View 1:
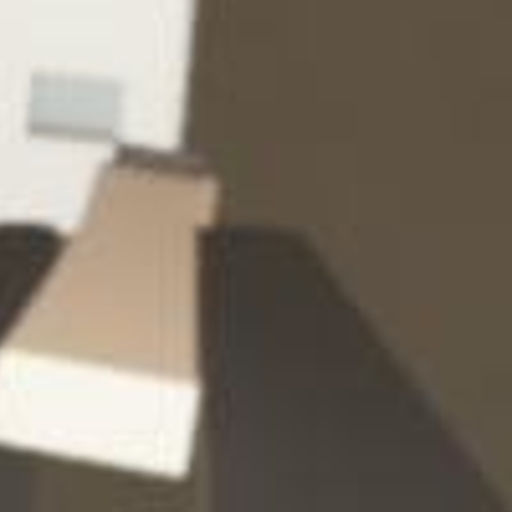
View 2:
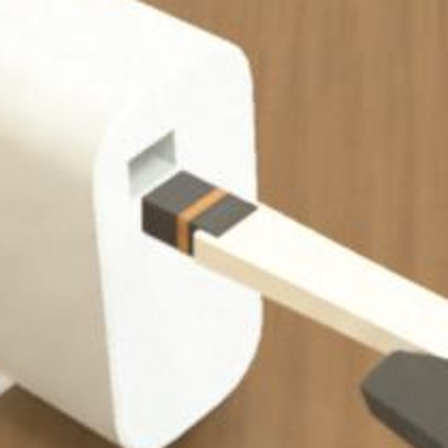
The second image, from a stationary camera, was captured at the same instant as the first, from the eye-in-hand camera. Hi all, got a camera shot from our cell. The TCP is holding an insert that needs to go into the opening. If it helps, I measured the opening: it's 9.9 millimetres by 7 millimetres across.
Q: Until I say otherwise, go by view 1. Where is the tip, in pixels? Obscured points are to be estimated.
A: x=157, y=176
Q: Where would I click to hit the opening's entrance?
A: x=75, y=108
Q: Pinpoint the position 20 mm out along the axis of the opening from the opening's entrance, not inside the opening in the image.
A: x=64, y=141
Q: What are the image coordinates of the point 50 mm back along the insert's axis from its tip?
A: x=124, y=291
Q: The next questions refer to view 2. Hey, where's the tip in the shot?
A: x=160, y=199
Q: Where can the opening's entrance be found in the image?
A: x=152, y=164
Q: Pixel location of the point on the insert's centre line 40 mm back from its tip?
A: x=405, y=321
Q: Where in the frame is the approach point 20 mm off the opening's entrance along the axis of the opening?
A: x=261, y=219
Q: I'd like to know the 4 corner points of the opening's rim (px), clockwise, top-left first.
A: x=126, y=161, x=174, y=127, x=177, y=167, x=130, y=200
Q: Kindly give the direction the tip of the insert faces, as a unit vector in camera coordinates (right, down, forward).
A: [-0.76, -0.35, 0.54]
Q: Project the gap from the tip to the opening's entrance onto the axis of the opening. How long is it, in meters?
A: 0.0102 m
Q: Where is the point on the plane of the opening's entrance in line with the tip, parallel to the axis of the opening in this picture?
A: x=106, y=171
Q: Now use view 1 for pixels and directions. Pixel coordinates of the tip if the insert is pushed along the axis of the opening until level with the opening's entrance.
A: x=158, y=157
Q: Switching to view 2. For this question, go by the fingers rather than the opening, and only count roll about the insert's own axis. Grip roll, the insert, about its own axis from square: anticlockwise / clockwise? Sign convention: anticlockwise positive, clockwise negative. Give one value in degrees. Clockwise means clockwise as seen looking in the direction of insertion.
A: -9
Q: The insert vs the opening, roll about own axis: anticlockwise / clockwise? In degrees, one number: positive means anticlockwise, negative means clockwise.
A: -4
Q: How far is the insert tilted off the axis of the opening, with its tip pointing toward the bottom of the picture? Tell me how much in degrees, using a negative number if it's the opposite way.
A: 1
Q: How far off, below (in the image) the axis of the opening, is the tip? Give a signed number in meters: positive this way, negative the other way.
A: 0.0038
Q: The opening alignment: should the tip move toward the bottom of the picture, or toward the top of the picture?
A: up
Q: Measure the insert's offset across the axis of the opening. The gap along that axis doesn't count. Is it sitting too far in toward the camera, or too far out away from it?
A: Too far in toward the camera
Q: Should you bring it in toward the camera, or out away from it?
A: Out away from it
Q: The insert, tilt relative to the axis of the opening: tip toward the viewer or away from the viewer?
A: toward
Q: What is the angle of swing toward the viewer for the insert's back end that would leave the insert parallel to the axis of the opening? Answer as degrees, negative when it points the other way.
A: 2
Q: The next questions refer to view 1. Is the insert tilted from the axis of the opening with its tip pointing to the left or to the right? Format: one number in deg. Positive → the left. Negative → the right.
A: -2
